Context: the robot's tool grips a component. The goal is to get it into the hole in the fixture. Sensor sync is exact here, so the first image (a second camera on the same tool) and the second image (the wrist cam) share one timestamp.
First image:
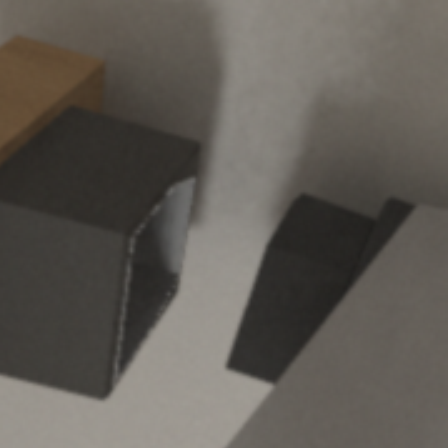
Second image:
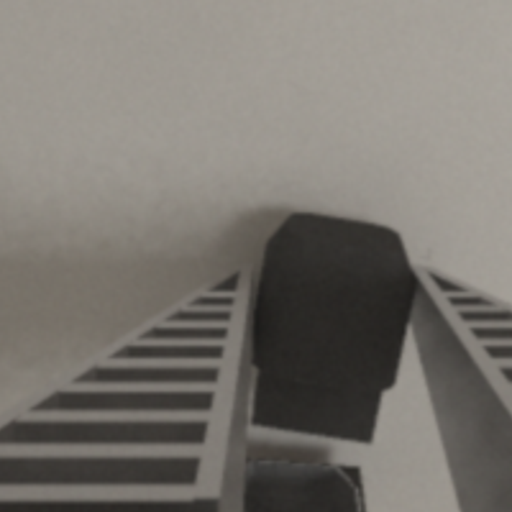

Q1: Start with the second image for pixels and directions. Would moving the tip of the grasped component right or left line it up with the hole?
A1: Left
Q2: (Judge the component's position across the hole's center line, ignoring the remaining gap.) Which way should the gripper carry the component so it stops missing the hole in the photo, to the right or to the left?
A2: It should carry it to the left.
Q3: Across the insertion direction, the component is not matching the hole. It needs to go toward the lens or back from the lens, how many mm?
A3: Toward the lens, 6.7 mm.
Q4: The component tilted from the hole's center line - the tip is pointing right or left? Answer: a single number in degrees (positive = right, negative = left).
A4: -5
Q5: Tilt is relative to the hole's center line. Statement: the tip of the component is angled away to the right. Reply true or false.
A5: false
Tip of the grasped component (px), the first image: (267, 268)
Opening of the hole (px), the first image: (156, 268)
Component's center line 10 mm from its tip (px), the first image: (341, 295)
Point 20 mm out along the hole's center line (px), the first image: (323, 312)
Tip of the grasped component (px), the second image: (310, 412)
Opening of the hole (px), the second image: (294, 489)
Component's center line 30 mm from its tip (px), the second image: (340, 258)
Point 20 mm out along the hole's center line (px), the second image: (304, 384)
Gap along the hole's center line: 11.1 mm
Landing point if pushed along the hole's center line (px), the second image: (304, 468)
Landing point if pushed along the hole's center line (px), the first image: (180, 245)
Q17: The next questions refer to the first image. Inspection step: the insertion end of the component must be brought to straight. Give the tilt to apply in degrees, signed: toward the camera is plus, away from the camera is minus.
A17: -3°
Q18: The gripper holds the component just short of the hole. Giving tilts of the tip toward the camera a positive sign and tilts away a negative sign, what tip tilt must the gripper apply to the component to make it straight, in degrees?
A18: -3°
